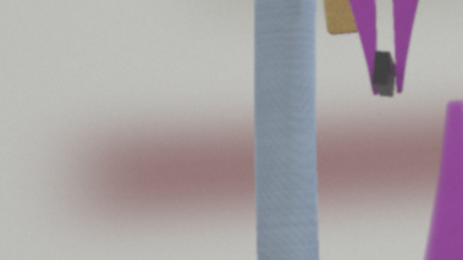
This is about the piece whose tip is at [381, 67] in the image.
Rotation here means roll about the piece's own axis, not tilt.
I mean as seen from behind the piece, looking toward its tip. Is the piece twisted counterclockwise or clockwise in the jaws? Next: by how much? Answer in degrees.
counterclockwise, 9 deg
